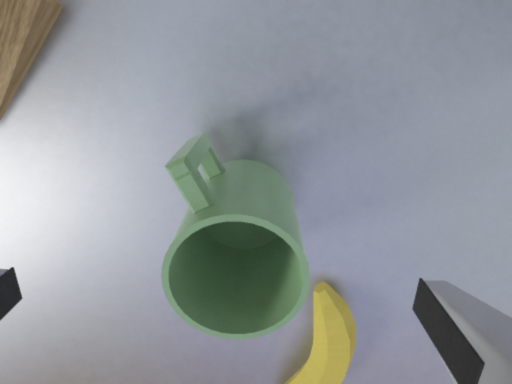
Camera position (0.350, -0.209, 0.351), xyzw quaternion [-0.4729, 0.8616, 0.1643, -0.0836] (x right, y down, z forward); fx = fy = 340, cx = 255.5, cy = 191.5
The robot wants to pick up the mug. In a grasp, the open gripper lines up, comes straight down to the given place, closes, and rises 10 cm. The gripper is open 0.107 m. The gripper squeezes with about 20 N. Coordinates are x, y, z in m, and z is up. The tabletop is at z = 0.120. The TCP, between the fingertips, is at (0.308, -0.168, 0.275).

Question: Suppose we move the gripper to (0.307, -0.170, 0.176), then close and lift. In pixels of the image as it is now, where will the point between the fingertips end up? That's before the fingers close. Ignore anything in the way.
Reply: (242, 173)

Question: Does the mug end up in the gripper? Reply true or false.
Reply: true

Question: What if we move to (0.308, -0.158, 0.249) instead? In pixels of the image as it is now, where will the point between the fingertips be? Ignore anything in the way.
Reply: (202, 254)

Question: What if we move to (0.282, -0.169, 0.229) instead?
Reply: (267, 262)

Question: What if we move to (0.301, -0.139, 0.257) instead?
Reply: (164, 307)

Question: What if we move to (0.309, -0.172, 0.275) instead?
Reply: (225, 278)

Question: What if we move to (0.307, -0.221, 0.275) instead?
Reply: (399, 192)

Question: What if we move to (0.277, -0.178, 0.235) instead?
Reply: (292, 268)

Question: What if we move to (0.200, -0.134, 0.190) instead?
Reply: (287, 349)

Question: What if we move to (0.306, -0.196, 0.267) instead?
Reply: (306, 232)
